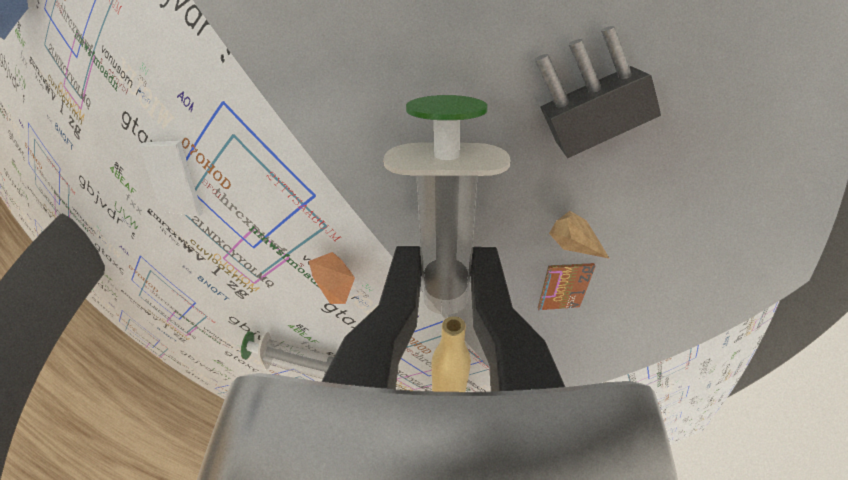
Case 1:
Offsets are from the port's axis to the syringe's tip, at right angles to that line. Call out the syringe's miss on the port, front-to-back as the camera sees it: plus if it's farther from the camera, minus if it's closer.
-2.1 mm

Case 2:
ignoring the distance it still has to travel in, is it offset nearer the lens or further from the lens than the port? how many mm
nearer the lens, 2.1 mm

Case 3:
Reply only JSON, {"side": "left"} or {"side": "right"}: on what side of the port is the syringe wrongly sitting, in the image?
{"side": "left"}

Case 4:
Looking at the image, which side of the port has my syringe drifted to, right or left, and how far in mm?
Left, 3.9 mm

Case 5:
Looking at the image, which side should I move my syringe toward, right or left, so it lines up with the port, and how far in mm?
Right, 3.9 mm

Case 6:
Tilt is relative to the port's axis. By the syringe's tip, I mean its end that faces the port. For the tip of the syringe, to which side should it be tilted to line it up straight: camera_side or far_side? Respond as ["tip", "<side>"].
["tip", "far_side"]

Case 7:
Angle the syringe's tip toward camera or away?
away

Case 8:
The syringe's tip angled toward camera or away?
toward
